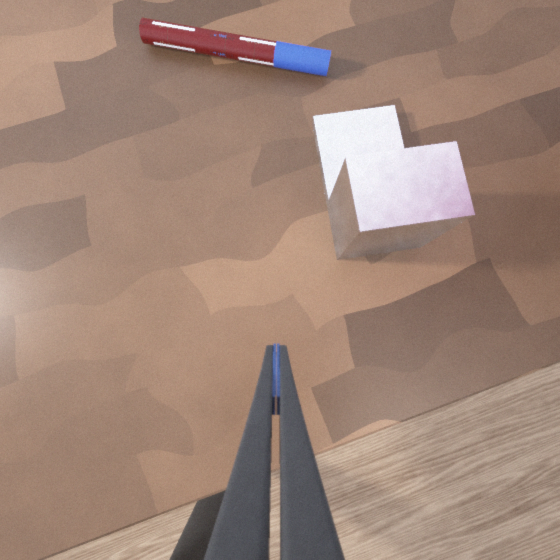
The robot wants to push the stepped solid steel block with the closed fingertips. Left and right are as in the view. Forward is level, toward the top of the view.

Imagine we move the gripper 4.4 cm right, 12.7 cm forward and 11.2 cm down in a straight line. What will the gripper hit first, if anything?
The stepped solid steel block
